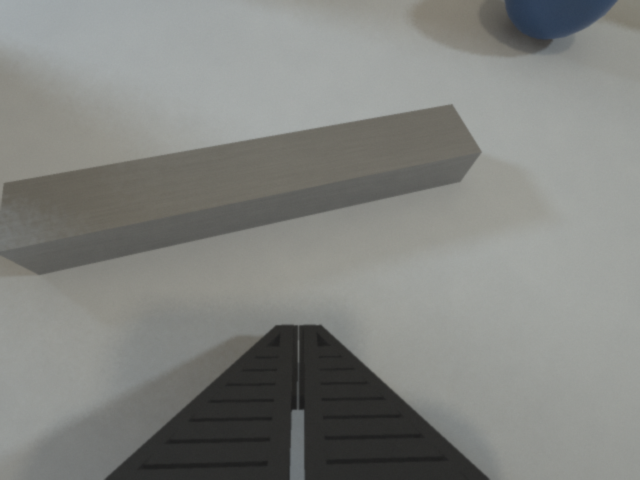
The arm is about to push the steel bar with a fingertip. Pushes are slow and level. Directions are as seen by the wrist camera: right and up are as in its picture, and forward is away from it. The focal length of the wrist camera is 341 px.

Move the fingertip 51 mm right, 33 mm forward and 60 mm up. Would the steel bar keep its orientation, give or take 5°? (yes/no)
no

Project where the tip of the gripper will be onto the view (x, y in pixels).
(436, 151)
